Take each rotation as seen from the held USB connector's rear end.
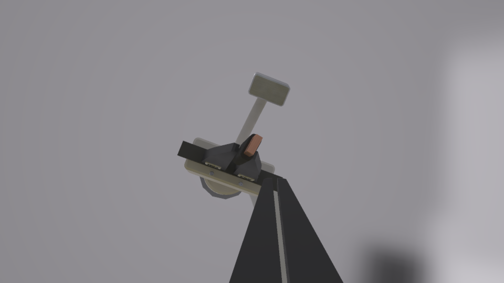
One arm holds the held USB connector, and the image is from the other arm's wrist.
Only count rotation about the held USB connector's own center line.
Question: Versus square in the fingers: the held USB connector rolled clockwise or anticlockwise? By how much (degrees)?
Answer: Anticlockwise, 9.6 degrees
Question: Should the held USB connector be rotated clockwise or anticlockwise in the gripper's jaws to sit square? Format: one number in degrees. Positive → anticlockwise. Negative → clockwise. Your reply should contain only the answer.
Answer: -9.6
